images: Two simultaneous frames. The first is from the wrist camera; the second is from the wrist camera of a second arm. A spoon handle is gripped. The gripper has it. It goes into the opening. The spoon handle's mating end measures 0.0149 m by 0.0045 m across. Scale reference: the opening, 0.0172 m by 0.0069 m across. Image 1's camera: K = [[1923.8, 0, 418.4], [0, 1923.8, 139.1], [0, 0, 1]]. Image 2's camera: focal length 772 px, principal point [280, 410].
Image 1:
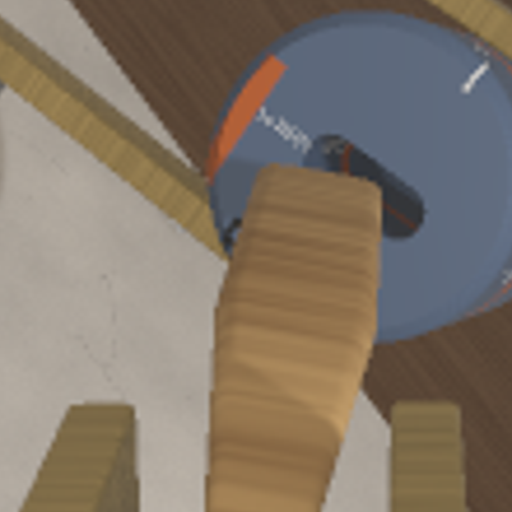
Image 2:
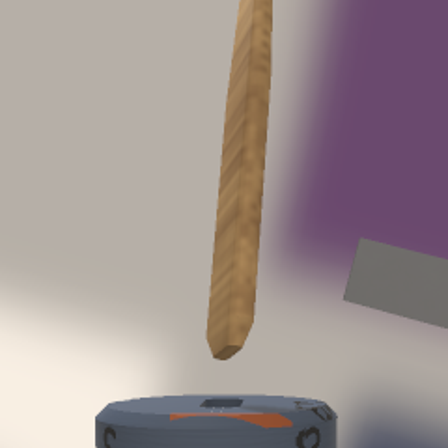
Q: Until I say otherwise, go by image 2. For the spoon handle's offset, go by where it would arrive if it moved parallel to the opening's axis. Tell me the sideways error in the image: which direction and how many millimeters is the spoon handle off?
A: Right, 0.9 mm

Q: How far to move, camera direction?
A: 2.7 mm away from the camera.

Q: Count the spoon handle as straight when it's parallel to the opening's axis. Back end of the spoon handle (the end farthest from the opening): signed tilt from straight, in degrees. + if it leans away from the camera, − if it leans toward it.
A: 19.5°

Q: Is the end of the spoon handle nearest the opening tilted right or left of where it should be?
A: left

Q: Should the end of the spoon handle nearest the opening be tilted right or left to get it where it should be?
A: right
